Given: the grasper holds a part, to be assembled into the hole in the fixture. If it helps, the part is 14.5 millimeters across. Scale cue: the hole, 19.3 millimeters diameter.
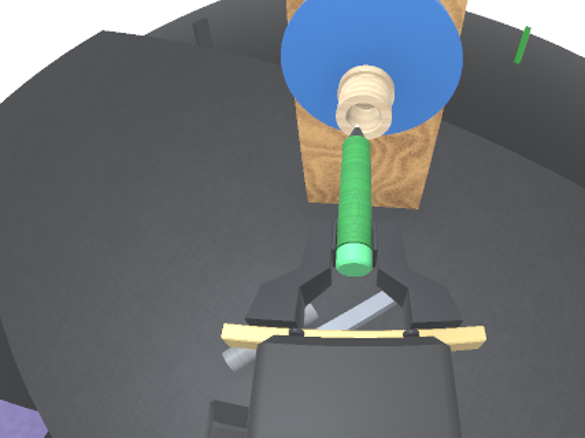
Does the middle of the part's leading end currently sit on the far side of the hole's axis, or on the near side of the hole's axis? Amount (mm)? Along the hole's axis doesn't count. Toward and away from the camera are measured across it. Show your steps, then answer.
Leading end at (357, 125), hole at (363, 118)
Gap along the axis ≈ 4.3 mm
Pushed straight in, it lands at (357, 120)
Its miss has a component of 2.7 px to the far side
Scale that way ≈ 1.42 px/mm
Offset = 2.7 / 1.42 = 1.9 mm
Answer: 1.9 mm to the far side
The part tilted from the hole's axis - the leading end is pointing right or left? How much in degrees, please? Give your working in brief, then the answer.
Leading end at (357, 125)
50 mm back along its center line: (355, 195)
If it were straight, that would be at (349, 192)
The difference has a component of 6.1 px right
At about 2.23 px/mm, that's 6.1 / 2.23 = 2.7 mm
Its tail end leans asin(2.7 / 50) = 3° that way, so its leading end points left
Answer: 3° left
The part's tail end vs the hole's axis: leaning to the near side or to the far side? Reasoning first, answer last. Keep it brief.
If it were straight, the part would be seen about 37° from end-on
It's seen about 39° from end-on
Its tail end leans 39 - 37 = 2° to the far side, so its leading end points to the near side
Answer: Far side
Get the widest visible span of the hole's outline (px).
34
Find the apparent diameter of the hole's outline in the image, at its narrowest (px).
27
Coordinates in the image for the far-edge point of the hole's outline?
(362, 131)
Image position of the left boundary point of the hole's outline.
(346, 116)
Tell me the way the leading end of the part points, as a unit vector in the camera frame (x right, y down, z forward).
[-0.01, -0.82, 0.58]
